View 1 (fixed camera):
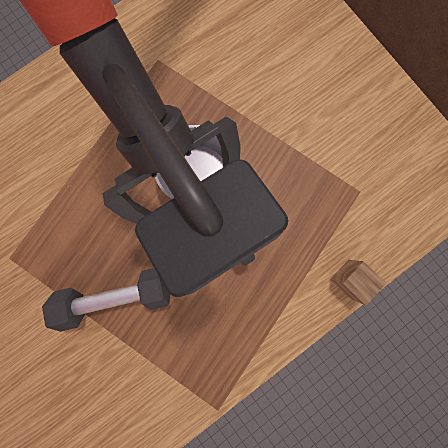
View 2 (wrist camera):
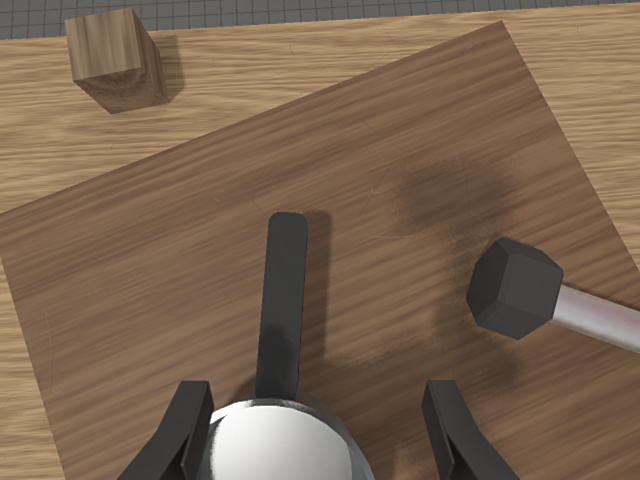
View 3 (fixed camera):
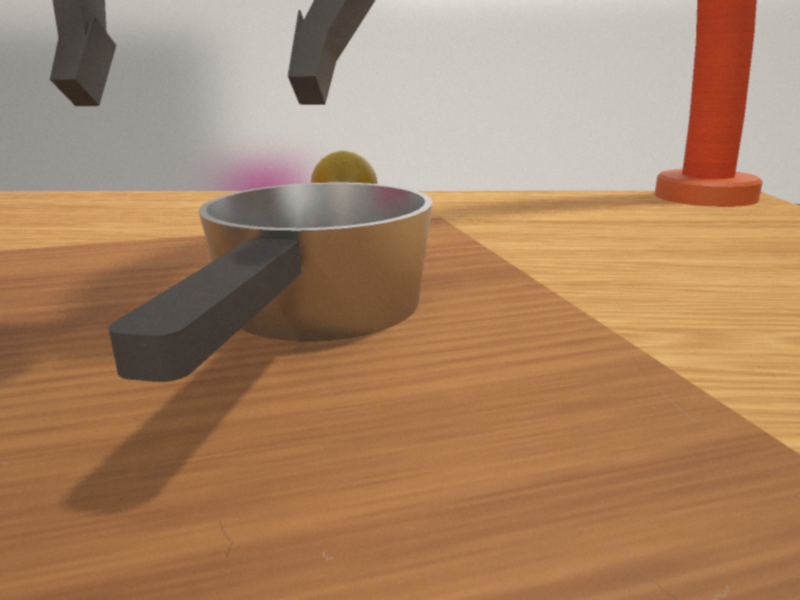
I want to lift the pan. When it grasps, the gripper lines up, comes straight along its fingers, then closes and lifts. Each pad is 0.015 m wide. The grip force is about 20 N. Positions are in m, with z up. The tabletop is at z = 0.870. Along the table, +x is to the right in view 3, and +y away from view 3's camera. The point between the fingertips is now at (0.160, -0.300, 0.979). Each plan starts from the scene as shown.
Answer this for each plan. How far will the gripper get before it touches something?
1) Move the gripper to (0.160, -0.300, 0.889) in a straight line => About 0.064 m
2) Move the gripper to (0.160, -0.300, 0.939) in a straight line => All the way
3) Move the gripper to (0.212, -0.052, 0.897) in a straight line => About 0.249 m
